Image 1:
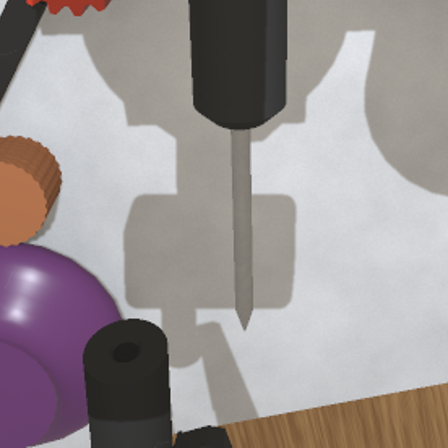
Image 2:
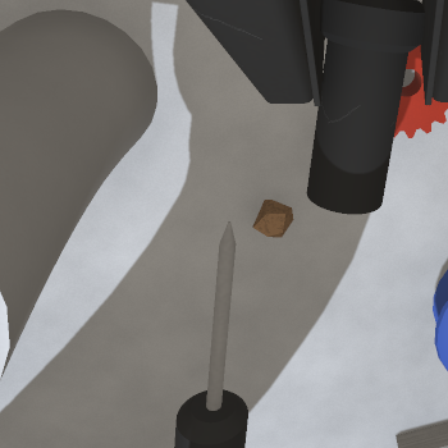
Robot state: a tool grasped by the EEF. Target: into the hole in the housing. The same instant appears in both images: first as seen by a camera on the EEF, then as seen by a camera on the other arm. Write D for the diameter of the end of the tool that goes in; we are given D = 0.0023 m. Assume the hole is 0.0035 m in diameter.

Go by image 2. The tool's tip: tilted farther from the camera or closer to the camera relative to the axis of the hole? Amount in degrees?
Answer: farther, 0.7 degrees
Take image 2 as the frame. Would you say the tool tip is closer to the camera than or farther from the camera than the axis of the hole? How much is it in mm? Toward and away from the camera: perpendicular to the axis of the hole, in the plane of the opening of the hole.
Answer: closer, 2.5 mm
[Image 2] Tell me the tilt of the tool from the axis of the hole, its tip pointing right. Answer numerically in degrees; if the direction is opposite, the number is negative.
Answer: -0.6
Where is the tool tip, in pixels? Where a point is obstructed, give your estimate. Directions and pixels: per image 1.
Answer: (244, 329)
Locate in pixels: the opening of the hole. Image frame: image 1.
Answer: (125, 349)
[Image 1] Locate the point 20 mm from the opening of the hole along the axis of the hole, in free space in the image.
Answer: (116, 223)
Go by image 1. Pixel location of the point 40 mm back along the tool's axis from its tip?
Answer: (238, 48)
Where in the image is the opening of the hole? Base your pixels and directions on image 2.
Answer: (344, 196)
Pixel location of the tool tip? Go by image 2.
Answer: (229, 222)
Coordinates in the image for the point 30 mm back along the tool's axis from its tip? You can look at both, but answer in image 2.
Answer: (214, 397)
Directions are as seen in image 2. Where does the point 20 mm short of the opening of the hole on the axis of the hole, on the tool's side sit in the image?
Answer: (326, 312)
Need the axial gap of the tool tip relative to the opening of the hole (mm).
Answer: 4.6 mm
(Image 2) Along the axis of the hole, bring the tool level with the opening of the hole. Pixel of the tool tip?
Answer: (232, 192)
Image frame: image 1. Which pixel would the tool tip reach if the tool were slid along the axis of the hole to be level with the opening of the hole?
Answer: (245, 357)
